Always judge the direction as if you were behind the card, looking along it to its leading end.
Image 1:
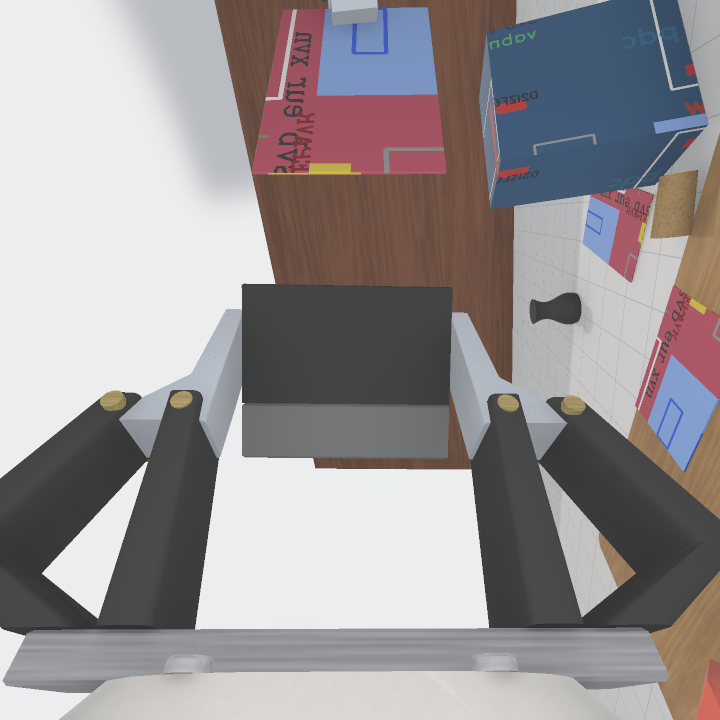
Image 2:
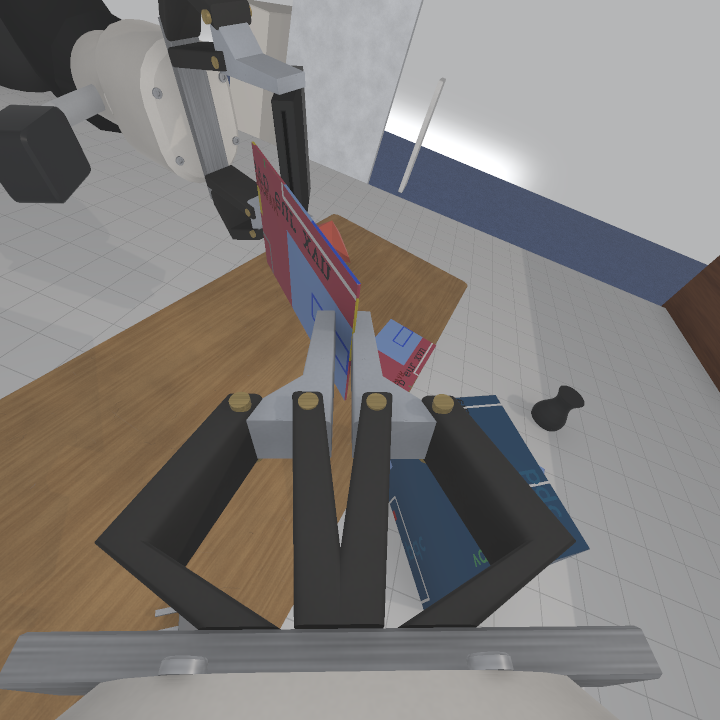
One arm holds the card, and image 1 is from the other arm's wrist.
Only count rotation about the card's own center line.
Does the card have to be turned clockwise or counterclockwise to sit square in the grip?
Counterclockwise
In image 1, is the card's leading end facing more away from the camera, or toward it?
Toward
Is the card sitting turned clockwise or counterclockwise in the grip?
Clockwise
